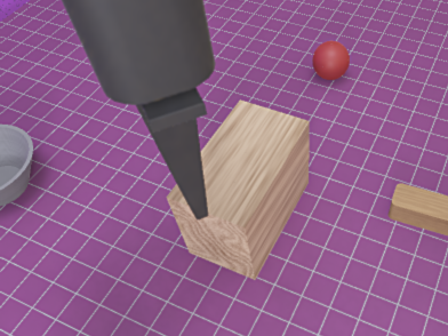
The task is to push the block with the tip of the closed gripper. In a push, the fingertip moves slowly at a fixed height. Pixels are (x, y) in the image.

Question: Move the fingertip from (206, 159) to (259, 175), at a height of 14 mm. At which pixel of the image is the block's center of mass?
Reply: (247, 188)

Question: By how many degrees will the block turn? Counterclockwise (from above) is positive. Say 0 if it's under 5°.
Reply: -27
